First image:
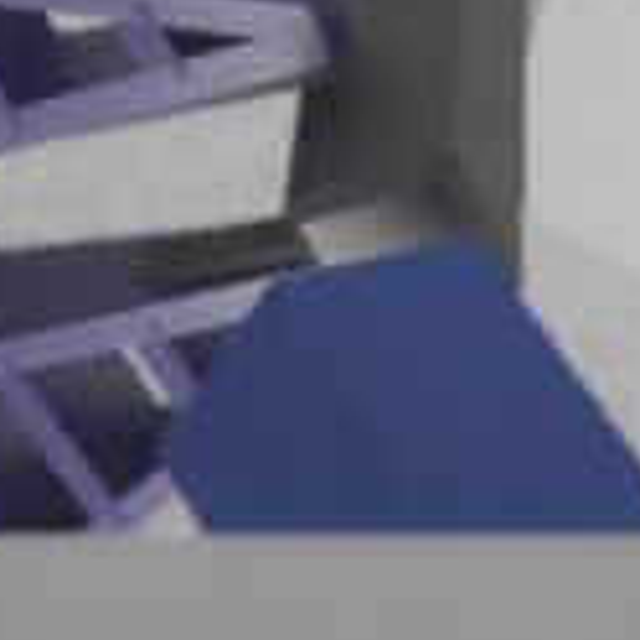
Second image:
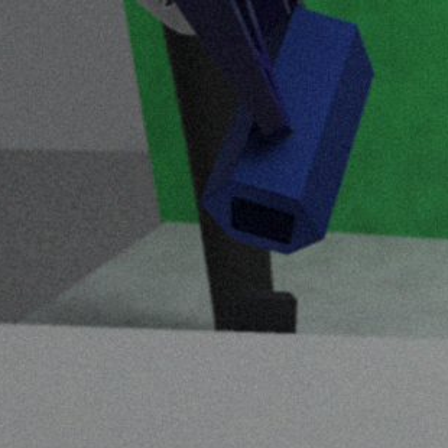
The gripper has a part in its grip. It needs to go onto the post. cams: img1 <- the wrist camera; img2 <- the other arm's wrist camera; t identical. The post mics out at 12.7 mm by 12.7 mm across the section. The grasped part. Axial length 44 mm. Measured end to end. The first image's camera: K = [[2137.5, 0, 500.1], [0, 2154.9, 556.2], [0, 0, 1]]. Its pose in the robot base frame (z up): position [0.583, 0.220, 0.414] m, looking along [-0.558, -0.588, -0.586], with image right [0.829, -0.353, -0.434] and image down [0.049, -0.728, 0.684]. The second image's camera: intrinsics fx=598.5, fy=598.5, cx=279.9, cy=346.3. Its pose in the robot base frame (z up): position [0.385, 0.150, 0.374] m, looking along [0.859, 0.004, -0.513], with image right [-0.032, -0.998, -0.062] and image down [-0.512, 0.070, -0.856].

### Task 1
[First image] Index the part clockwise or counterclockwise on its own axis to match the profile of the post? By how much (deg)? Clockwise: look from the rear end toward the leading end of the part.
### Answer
1 degree counterclockwise
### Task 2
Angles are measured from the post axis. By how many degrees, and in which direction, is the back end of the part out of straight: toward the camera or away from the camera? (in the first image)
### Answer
2°, away from the camera
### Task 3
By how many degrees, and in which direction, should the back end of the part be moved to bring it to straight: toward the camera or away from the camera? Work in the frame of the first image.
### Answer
2°, toward the camera
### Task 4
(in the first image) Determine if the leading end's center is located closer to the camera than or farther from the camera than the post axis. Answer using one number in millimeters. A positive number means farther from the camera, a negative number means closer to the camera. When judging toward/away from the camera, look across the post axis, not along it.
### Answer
-0.2
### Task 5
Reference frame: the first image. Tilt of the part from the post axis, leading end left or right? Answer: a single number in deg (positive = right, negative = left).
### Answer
-29
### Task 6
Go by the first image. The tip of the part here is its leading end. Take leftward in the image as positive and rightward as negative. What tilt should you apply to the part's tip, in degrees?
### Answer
-29°
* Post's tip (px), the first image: [403, 261]
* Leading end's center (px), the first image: [353, 397]
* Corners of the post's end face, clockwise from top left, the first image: [296, 224], [445, 175], [507, 297], [363, 341]
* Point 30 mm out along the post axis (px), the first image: [376, 595]
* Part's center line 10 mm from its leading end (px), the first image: [425, 509]
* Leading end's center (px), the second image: [261, 221]
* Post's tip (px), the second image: [266, 291]
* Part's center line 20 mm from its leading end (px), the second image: [289, 142]
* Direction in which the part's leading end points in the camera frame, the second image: [-0.28, 0.91, -0.31]
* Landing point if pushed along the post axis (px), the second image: [259, 291]
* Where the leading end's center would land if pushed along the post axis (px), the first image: [367, 255]
